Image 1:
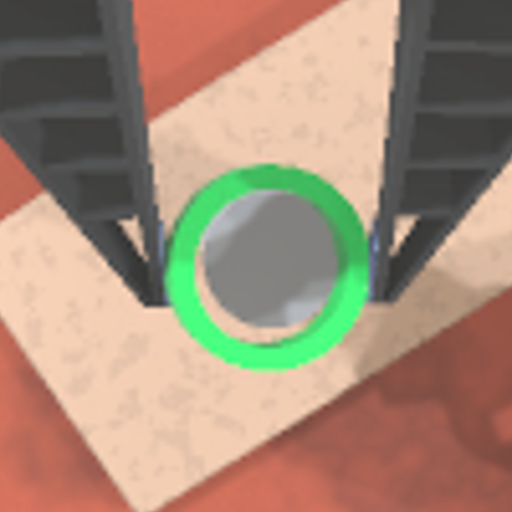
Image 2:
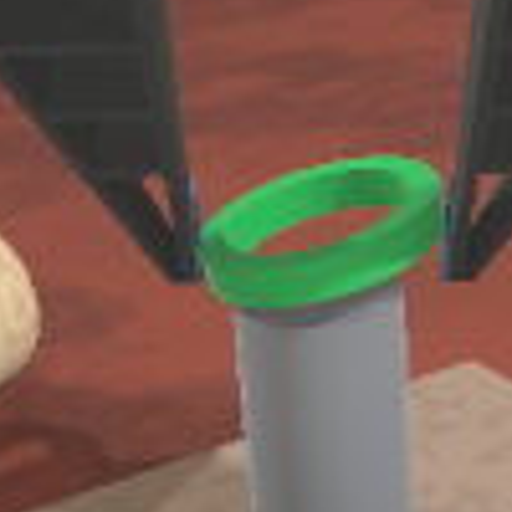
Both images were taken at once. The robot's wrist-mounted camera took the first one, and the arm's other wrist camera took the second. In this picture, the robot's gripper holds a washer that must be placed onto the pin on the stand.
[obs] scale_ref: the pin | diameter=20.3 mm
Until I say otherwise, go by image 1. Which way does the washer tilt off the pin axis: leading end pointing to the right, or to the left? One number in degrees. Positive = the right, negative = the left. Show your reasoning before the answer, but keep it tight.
Leading end at (263, 265)
10 mm back along its center line: (282, 272)
If it were straight, that would be at (267, 275)
The difference has a component of 15.5 px to the right
At about 7.4 px/mm, that's 15.5 / 7.4 = 2.1 mm
Its back end leans asin(2.1 / 10) = 12° that way, so its leading end points to the left
Answer: -12
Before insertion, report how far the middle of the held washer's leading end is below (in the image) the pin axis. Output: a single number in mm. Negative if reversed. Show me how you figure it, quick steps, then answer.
Leading end at (263, 265), pin at (272, 260)
Gap along the axis ≈ 5.5 mm
Pushed straight on, it lands at (261, 261)
Its miss has a component of 0.4 px toward the bottom of the picture
Scale that way ≈ 6.75 px/mm
Offset = 0.4 / 6.75 = 0.1 mm
Answer: 0.1
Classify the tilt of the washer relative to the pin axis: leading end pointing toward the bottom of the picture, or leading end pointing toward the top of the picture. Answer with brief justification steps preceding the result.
Leading end at (263, 265)
10 mm back along its center line: (282, 272)
If it were straight, that would be at (267, 275)
The difference has a component of 2.6 px toward the top of the picture
At about 7.34 px/mm, that's 2.6 / 7.34 = 0.4 mm
Its back end leans asin(0.4 / 10) = 2° that way, so its leading end points toward the bottom of the picture
Answer: Down
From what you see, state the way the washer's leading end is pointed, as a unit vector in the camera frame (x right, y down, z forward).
[-0.25, -0.19, 0.95]
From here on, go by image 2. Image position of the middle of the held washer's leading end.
(328, 248)
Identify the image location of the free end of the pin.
(317, 292)
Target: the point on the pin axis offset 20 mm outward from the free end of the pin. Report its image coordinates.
(306, 130)
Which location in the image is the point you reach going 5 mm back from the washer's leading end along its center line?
(316, 209)
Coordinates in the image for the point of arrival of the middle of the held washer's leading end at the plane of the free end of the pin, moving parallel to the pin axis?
(331, 291)
